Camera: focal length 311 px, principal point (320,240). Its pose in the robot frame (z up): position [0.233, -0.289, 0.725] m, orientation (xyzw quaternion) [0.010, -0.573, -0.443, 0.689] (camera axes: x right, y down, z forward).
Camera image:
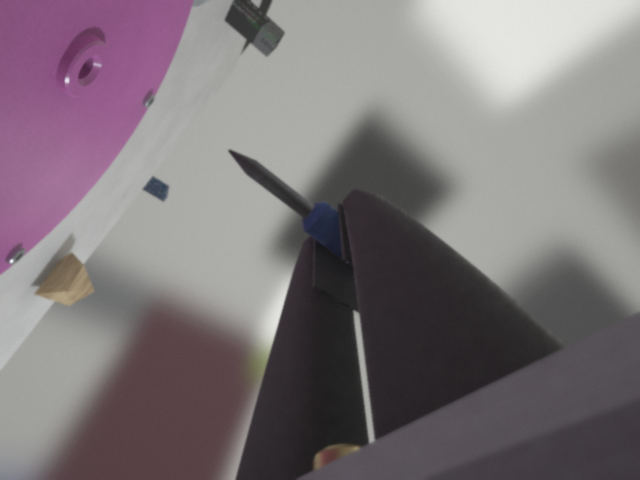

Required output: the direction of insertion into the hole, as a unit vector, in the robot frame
[0.00, 0.00, -1.00]
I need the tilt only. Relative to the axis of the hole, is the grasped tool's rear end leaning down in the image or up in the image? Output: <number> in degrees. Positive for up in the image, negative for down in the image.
-3
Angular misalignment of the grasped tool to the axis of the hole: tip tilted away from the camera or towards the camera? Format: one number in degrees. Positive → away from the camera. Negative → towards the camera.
4
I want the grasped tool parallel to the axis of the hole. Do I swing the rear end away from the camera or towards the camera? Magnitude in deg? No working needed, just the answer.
4° away
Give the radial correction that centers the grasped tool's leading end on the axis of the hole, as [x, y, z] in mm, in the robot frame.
[6.5, 0.2, 0.0]
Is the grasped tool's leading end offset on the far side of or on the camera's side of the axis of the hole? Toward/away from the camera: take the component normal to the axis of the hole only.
Far side
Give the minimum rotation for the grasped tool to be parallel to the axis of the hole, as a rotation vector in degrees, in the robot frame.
[0, -5, 0]
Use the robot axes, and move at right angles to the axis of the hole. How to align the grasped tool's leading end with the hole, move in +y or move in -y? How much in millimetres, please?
0.2 mm +y
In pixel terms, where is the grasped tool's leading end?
(228,150)
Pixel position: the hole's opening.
(90,71)
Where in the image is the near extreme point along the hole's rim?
(84,67)
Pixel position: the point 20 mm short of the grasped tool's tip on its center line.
(290,197)
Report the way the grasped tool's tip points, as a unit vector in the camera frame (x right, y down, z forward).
[-0.77, -0.58, -0.27]
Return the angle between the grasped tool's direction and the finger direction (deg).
83
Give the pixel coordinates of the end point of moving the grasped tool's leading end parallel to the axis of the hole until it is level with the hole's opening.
(108,65)
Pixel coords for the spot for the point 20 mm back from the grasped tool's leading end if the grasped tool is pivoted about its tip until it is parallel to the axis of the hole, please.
(291,194)
